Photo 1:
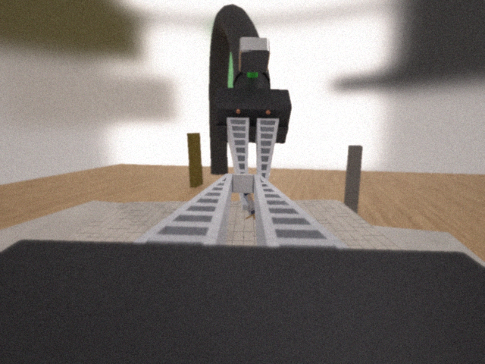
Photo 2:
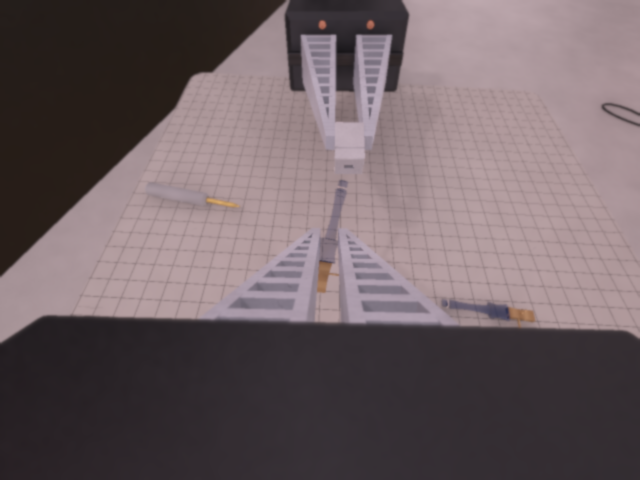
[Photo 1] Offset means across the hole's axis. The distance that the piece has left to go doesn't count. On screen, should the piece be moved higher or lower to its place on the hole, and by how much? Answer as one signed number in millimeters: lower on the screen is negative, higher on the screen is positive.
+7.1 mm
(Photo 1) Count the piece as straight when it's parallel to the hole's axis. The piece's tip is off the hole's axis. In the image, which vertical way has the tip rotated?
Up
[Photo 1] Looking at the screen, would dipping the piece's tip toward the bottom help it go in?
Yes
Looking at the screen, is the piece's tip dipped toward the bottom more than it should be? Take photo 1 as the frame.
No
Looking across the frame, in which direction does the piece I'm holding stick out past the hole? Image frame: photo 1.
To the right.
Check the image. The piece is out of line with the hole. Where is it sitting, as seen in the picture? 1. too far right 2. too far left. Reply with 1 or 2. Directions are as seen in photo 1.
1
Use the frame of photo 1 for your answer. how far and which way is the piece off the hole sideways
2.1 mm right
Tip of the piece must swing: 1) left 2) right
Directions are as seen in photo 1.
2
